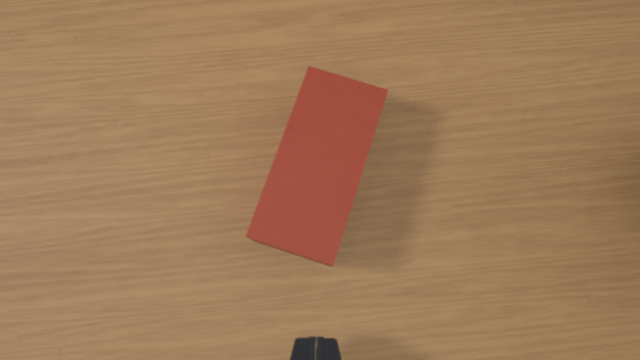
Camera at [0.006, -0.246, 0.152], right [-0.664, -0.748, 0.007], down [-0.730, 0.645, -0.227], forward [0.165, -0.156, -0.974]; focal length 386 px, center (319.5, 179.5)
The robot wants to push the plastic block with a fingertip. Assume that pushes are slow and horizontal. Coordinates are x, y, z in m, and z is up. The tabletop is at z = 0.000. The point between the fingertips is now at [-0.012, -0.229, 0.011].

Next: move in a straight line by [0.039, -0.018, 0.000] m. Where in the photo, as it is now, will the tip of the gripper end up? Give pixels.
[283, 225]

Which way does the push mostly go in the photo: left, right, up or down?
up

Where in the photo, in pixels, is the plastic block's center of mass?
[319, 166]

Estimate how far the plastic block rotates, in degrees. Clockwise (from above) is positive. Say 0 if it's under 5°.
8

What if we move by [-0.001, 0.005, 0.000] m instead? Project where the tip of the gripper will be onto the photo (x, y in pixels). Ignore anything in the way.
[306, 357]
